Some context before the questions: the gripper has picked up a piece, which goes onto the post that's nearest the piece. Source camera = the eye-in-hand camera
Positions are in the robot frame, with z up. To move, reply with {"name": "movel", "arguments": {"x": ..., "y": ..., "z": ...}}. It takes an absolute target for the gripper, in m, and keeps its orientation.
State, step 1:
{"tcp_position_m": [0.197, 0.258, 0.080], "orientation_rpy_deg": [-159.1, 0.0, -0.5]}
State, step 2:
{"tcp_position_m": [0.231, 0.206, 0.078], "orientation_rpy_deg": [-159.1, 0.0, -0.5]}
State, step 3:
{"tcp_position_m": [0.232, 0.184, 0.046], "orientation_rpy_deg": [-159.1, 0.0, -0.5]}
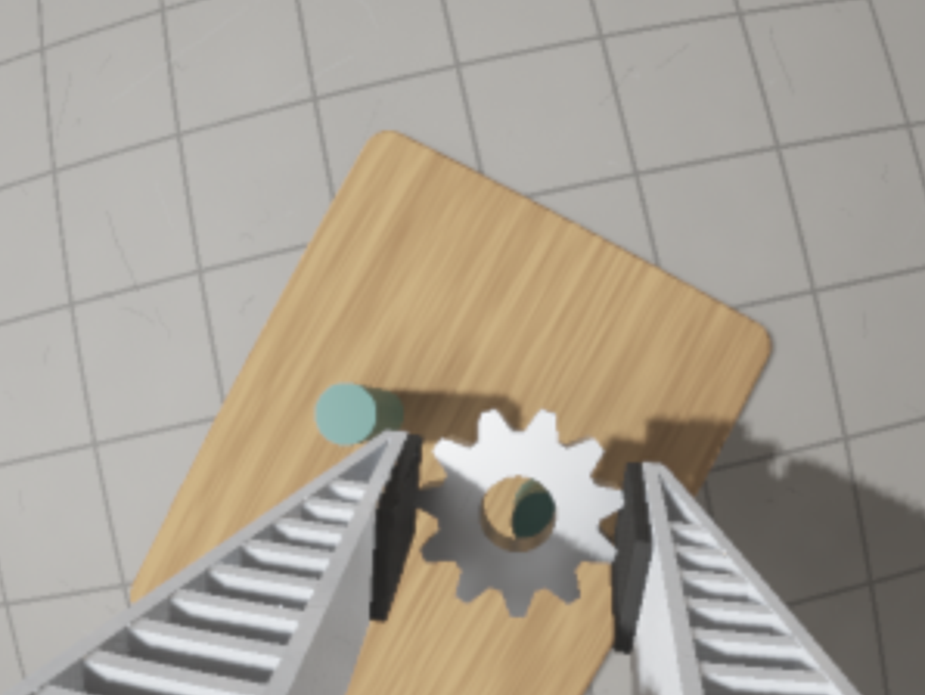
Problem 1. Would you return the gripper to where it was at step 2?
{"name": "movel", "arguments": {"x": 0.231, "y": 0.206, "z": 0.078}}
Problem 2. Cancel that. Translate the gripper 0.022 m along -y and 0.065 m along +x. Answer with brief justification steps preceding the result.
Now at [0.232, 0.184, 0.046]
Move by [0.065, -0.022, 0.000]
x: 0.232 + 0.065 = 0.297
y: 0.184 - 0.022 = 0.162
z: 0.046 + 0.000 = 0.046
=> {"name": "movel", "arguments": {"x": 0.297, "y": 0.162, "z": 0.046}}
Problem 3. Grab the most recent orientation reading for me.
[-159.1, 0.0, -0.5]
